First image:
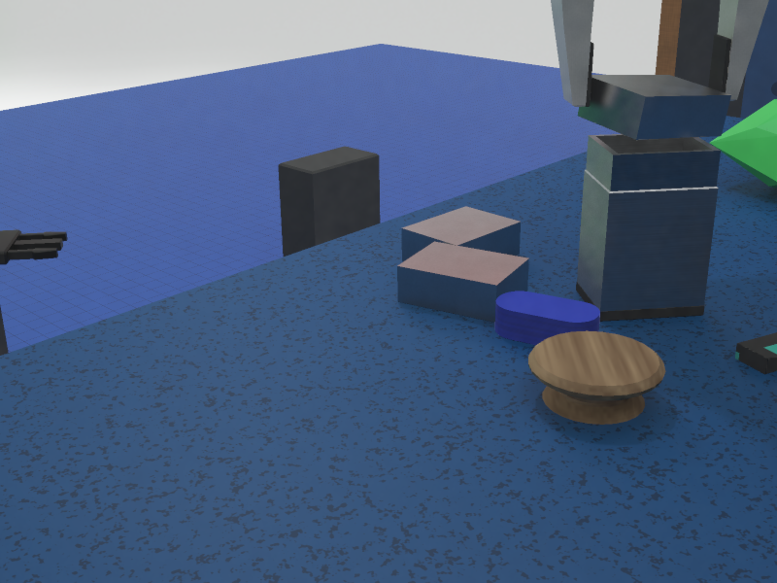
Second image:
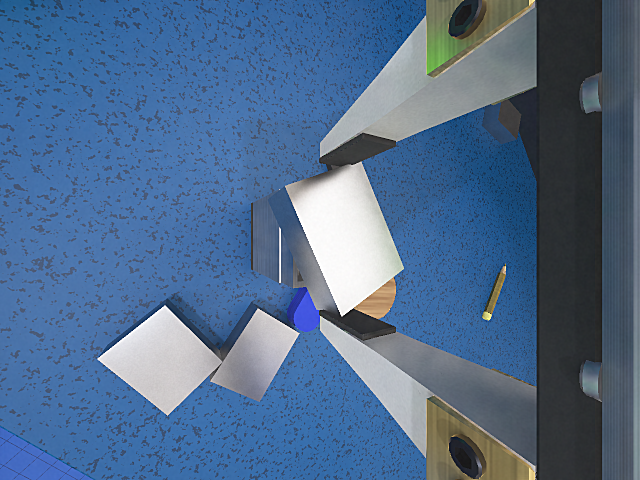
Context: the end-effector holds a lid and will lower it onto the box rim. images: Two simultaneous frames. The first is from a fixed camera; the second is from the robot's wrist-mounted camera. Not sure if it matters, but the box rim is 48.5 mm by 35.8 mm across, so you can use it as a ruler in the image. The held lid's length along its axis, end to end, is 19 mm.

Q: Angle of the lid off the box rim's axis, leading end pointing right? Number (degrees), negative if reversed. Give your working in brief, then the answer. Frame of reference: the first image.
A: Leading end at [648, 126]
10 mm back along its center line: [653, 104]
If it were straight, that would be at [650, 104]
The difference has a component of 2.8 px right
At about 2.3 px/mm, that's 2.8 / 2.3 = 1.2 mm
Its tail end leans asin(1.2 / 10) = 7° that way, so its leading end points left
Final answer: -7
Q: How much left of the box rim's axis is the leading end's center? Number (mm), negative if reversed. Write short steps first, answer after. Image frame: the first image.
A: Leading end at [648, 126], box rim at [652, 142]
Gap along the axis ≈ 6.6 mm
Pushed straight on, it lands at [647, 140]
Its miss has a component of 5.1 px left
Scale that way ≈ 2.28 px/mm
Offset = 5.1 / 2.28 = 2.2 mm
Final answer: 2.2
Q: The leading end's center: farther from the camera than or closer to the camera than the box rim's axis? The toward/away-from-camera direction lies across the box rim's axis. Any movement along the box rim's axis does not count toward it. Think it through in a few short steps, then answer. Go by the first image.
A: The first image: leading end at [648, 126], box rim at [652, 142]
The second image: leading end at [326, 237], box rim at [326, 236]
Let g be the gap along the axis, d the offset away from the first image's camera, and s the offset to the right in the first image
s ≈ -2.2 mm
In the first image it looks 7.2 mm out along the axis: 0.97 g + 0.24 d = 7.2
In the second image it looks 0.0 mm out along the axis: 0.52 g - 0.8 d + 0.32 s = 0.0
Solving: g = 6.6 mm, d = 3.4 mm
Final answer: farther
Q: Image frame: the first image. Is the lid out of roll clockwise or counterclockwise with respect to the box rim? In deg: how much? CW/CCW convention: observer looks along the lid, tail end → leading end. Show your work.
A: Across its leading end, its midline runs from [619, 114] to [679, 138]
Matched to the box rim, that would run from [634, 115] to [664, 137]
So it's rolled about 23° counterclockwise
Final answer: counterclockwise, 23°
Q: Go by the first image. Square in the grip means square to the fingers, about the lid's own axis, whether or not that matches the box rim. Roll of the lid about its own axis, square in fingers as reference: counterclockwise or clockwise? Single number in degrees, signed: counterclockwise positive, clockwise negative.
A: 23
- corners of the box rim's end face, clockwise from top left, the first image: [588, 135], [688, 131], [720, 150], [613, 155]
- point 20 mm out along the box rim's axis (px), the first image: [656, 98]
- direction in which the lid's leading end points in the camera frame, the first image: [-0.11, 0.91, 0.39]
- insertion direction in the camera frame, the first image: [0.01, 0.92, 0.38]
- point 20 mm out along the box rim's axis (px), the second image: [350, 236]
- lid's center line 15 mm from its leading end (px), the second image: [345, 233]
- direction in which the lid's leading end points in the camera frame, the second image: [-0.48, 0.12, 0.87]
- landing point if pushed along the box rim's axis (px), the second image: [319, 237]
